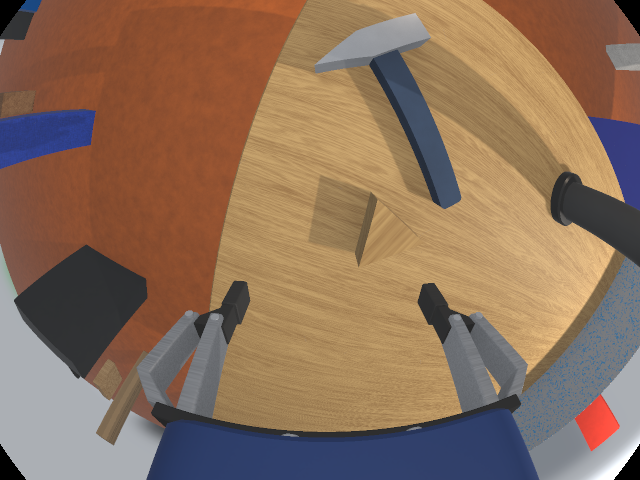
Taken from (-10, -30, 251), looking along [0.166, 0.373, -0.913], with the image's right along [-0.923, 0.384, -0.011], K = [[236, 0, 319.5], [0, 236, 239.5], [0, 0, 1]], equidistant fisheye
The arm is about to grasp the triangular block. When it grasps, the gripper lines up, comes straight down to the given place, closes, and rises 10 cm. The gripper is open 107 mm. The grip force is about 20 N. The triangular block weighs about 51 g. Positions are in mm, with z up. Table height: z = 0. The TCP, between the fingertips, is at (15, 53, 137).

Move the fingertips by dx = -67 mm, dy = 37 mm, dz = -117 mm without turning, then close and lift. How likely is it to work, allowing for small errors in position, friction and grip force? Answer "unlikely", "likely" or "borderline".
likely
